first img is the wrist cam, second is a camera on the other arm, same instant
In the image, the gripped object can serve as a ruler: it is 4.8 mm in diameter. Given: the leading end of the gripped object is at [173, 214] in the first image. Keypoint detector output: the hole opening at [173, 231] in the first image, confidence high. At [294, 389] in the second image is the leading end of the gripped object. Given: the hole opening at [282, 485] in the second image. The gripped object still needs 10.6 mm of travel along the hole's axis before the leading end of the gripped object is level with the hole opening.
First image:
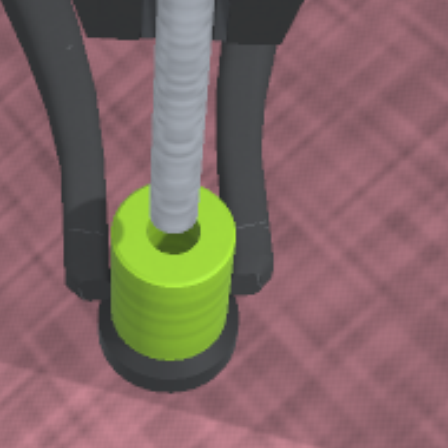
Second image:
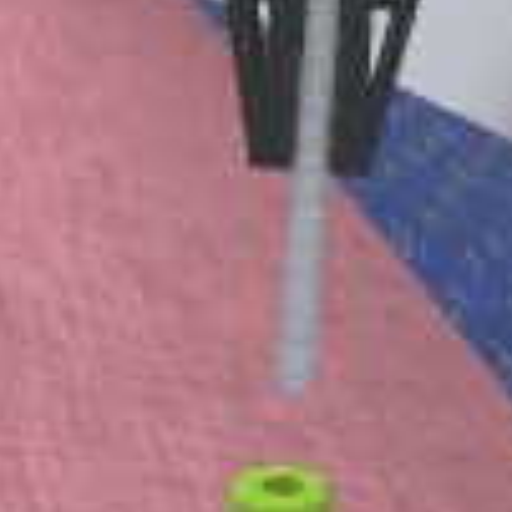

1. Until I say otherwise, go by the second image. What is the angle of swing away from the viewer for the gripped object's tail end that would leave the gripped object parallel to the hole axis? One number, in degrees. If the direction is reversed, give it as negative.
0
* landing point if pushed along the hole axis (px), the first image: [170, 268]
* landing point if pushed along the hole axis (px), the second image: [288, 471]
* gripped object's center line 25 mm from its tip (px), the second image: [308, 200]
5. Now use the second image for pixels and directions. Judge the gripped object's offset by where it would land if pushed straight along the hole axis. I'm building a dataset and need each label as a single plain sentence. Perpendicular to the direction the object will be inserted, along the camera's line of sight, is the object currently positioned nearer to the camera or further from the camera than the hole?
It is positioned further from the camera.
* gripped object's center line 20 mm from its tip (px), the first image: [180, 96]
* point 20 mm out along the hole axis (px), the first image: [179, 121]
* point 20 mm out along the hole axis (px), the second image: [294, 327]
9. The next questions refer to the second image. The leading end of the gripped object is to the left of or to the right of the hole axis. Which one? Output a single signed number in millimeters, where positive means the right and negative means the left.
+0.6
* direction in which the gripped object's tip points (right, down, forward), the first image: [-0.01, 0.44, 0.90]
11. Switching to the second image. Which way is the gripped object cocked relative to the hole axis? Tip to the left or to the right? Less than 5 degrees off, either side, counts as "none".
none
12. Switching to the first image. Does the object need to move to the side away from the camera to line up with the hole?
Yes
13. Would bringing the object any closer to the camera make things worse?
Yes
